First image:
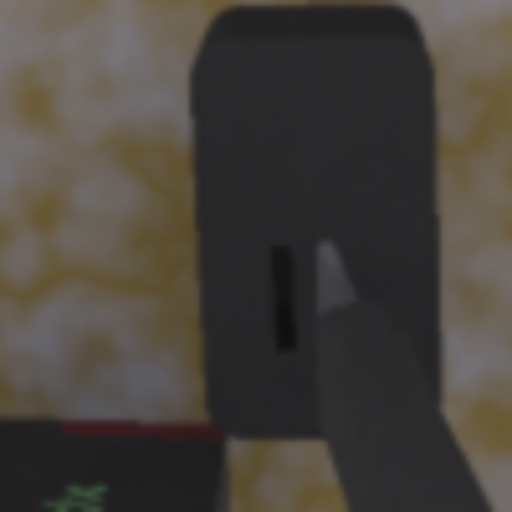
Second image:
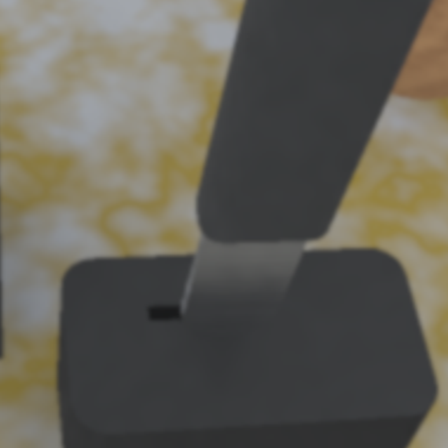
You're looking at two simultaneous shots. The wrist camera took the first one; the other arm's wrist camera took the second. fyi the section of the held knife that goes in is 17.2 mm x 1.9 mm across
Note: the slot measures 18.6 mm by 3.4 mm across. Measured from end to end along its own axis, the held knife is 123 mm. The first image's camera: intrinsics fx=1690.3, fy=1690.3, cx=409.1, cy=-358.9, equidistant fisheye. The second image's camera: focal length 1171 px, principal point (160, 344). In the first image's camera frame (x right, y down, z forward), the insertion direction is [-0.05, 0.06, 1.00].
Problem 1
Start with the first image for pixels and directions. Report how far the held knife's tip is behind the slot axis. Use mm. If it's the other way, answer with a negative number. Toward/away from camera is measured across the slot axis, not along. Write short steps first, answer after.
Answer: The first image: tip at (320, 278), slot at (284, 298)
The second image: tip at (220, 335), slot at (196, 311)
Let g be the gap along the axis, d the offset away from the first image's camera, and s the offset to the right in the first image
s ≈ 5.8 mm
In the first image it looks -3.7 mm out along the axis: 0.32 g + 0.95 d - 0.03 s = -3.7
In the second image it looks -3.4 mm out along the axis: 0.57 g - 0.21 d - 0.79 s = -3.4
Solving: g = 0.6 mm, d = -3.9 mm
Answer: -3.9
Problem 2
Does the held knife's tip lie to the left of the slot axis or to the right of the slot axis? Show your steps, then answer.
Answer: Tip at (320, 278), slot at (284, 298)
Gap along the axis ≈ 0.6 mm
Pushed straight in, it lands at (320, 277)
Its miss has a component of 36.0 px to the right
Scale that way ≈ 6.24 px/mm
Offset = 36.0 / 6.24 = 5.8 mm
Answer: right
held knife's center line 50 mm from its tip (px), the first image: (365, 392)
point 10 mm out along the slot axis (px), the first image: (282, 319)
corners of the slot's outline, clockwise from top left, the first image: (271, 244), (292, 244), (296, 351), (275, 352)
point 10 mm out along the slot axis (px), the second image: (203, 280)
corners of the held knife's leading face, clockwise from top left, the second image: (195, 333), (244, 331), (245, 336), (195, 338)
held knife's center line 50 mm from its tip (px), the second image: (271, 186)
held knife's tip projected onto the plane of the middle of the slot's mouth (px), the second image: (219, 336)
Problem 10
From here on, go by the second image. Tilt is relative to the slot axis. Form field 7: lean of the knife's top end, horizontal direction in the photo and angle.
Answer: Right, 2°
